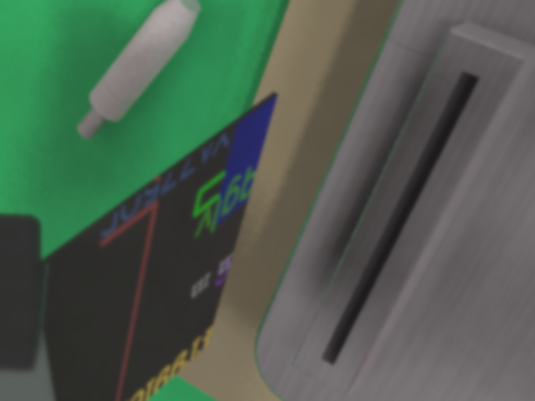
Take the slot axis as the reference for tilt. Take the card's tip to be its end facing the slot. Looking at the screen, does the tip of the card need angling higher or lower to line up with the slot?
Lower
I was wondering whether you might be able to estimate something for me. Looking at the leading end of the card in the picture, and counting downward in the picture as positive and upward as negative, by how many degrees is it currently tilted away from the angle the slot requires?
-8°
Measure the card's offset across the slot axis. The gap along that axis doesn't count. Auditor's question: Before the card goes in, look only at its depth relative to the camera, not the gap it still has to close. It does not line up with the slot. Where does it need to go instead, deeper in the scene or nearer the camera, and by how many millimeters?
Nearer the camera, 16.1 mm
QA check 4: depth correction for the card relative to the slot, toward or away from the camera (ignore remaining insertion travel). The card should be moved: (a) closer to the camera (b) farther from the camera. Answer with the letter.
a
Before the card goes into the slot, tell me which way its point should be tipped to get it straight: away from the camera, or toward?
Away
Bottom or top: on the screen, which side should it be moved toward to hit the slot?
bottom
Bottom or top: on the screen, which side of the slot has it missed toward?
top
